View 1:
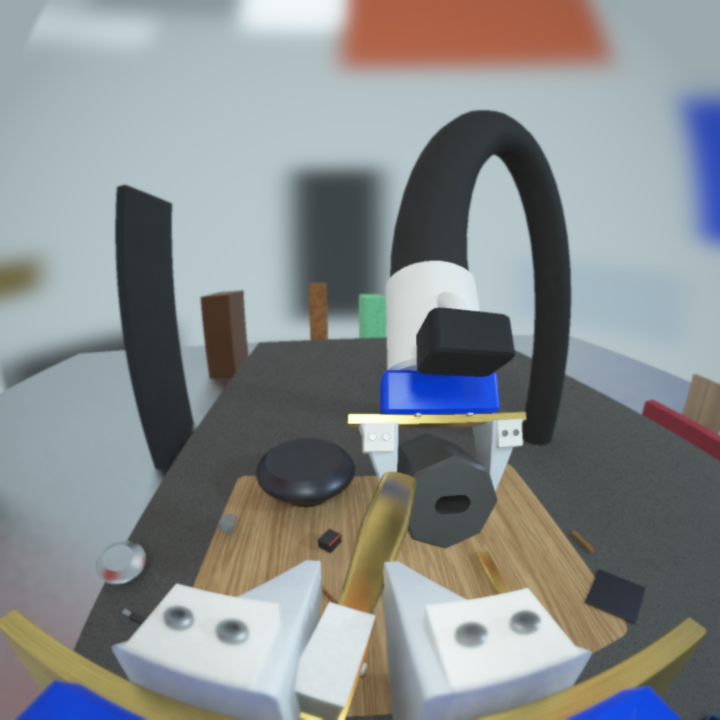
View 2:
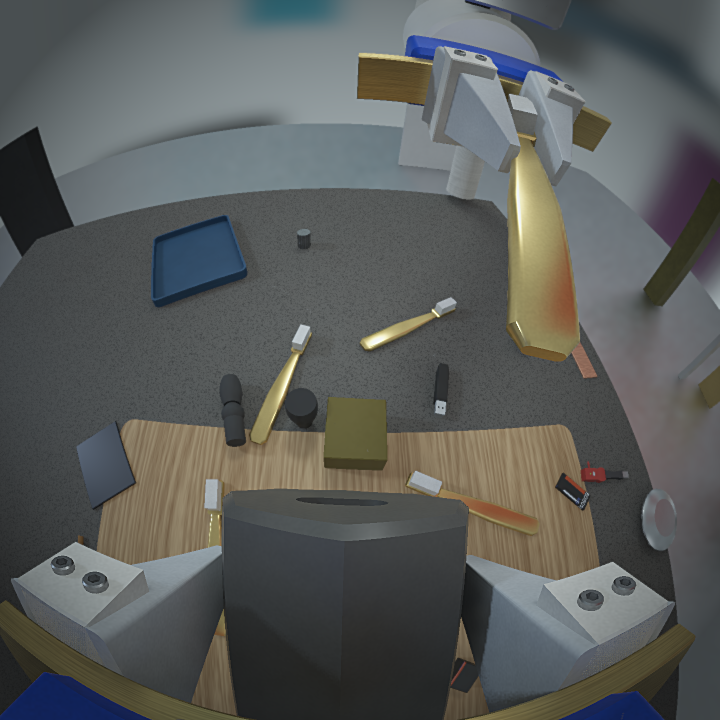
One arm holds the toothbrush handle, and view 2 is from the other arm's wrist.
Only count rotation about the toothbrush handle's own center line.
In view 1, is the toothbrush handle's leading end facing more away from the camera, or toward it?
away

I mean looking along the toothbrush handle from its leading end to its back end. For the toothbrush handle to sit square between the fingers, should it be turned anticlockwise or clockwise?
clockwise
